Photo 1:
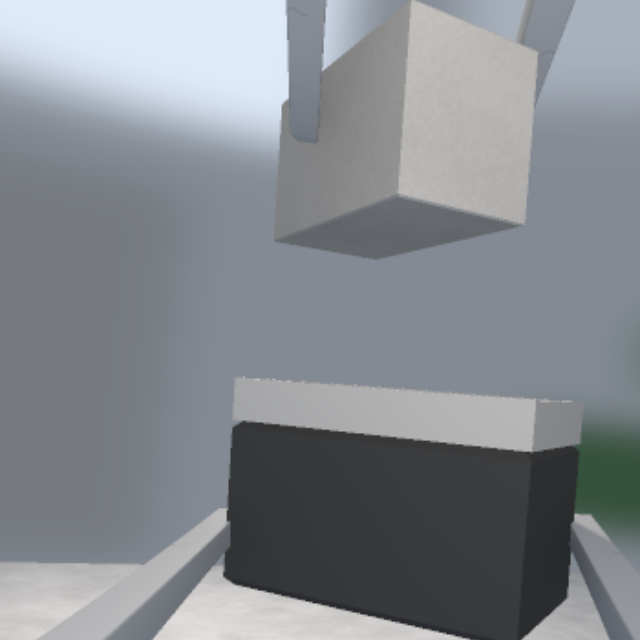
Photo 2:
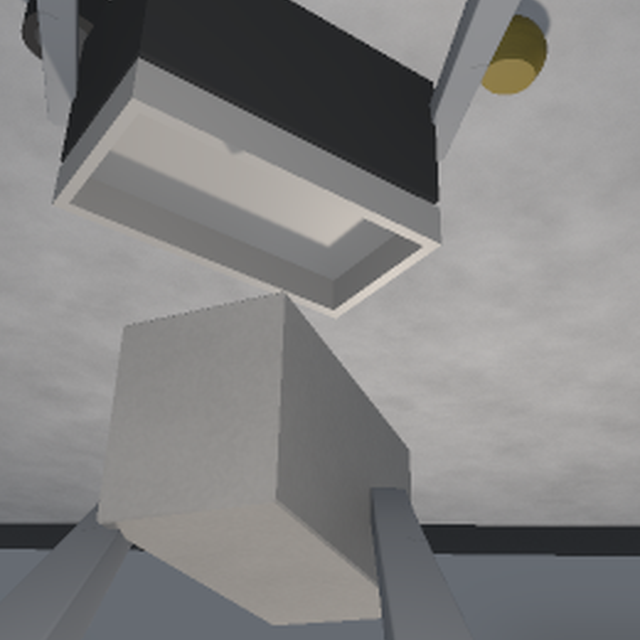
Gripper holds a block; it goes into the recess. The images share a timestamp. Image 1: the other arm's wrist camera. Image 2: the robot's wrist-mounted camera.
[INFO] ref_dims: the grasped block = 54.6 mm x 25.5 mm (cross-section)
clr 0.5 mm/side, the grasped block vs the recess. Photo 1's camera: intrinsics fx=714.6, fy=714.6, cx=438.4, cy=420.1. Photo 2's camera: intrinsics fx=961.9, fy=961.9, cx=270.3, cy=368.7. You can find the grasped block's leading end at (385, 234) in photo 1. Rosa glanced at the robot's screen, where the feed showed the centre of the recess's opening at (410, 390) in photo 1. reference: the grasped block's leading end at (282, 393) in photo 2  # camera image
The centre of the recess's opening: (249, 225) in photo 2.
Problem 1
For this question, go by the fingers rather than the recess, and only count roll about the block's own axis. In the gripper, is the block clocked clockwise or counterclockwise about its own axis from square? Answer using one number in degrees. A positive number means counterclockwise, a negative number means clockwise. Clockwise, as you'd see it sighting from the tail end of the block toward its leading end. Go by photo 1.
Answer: 22

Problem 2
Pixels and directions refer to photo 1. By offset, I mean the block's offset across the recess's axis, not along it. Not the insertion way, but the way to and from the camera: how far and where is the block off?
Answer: 3.9 mm too far from the camera

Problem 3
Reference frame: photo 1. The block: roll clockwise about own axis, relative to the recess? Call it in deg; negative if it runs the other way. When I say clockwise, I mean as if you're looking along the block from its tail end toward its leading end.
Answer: 32

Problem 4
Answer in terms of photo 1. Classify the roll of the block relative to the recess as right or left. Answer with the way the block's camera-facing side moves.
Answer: Left
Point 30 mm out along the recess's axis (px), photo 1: (422, 233)
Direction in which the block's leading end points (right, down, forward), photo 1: [-0.07, 1.00, 0.05]
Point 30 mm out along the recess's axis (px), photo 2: (239, 378)
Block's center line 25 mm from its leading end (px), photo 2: (275, 542)
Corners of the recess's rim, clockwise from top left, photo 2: (138, 112), (423, 246), (333, 310), (68, 203)
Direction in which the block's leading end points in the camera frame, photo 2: [0.04, -0.88, 0.48]
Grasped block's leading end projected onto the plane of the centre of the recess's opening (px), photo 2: (288, 242)
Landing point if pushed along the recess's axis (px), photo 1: (374, 387)
